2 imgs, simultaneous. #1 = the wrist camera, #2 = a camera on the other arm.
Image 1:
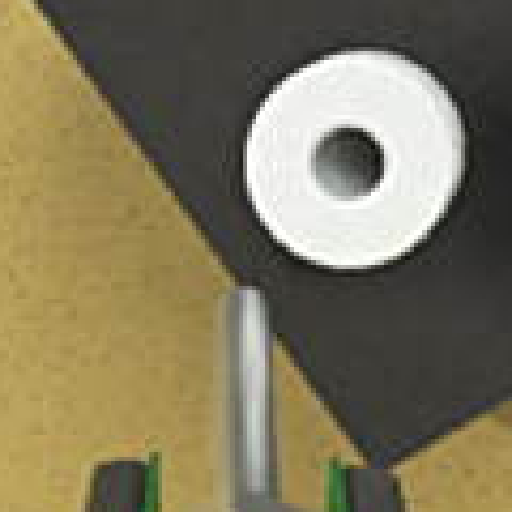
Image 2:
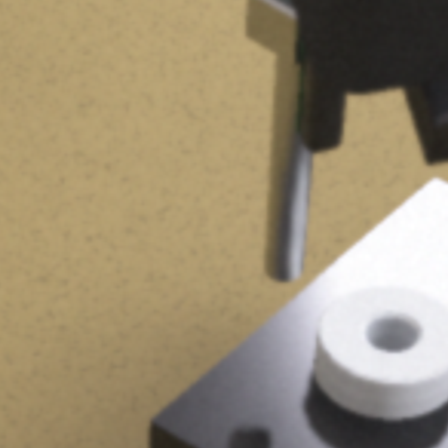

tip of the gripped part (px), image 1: (240, 313)
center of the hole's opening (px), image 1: (347, 166)
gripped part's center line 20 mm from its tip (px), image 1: (242, 389)
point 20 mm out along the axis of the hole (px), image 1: (302, 201)
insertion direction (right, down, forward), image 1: [0.38, -0.33, 0.86]
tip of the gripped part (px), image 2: (283, 265)
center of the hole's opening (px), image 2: (391, 331)
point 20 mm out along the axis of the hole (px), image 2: (407, 222)
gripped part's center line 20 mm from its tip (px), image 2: (289, 183)
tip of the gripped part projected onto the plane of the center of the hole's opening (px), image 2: (280, 306)
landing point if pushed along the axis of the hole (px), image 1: (259, 295)
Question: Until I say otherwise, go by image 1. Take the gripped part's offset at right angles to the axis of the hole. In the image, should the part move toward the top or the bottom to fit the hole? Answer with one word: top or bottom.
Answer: top
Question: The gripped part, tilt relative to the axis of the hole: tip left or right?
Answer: left
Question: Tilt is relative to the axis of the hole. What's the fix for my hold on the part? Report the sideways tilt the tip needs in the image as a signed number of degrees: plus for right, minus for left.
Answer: 16°
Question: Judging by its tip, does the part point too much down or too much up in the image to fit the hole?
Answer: up
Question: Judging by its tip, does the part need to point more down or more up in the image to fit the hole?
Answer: down
